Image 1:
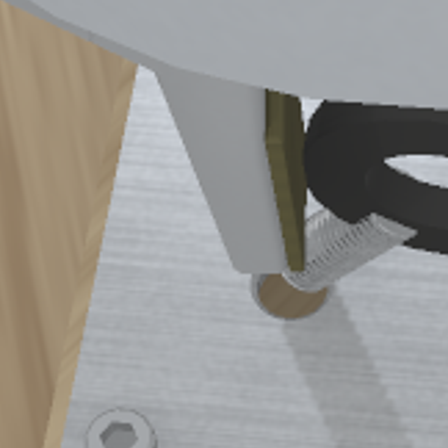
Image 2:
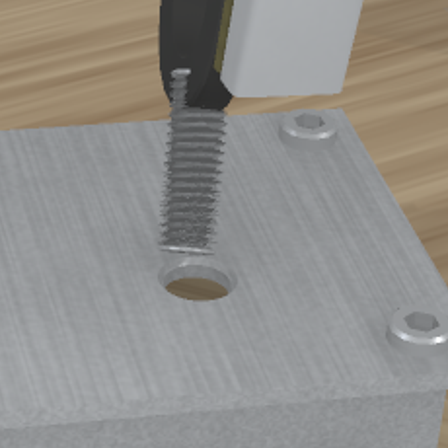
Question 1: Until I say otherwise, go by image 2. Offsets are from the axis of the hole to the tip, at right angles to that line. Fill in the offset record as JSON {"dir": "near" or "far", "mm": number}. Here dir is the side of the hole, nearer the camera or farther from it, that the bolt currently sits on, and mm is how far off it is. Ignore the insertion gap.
{"dir": "far", "mm": 1}
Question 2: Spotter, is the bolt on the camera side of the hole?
No
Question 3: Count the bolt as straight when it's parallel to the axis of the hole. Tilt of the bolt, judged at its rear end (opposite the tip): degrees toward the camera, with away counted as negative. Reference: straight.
-34.5°
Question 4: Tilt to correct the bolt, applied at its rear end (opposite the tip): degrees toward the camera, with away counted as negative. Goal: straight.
34.5°
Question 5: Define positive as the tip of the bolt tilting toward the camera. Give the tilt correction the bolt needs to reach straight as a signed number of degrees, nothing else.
-34.5
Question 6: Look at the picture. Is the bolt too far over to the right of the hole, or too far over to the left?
left
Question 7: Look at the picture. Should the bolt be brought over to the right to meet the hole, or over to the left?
right
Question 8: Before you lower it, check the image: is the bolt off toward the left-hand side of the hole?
Yes
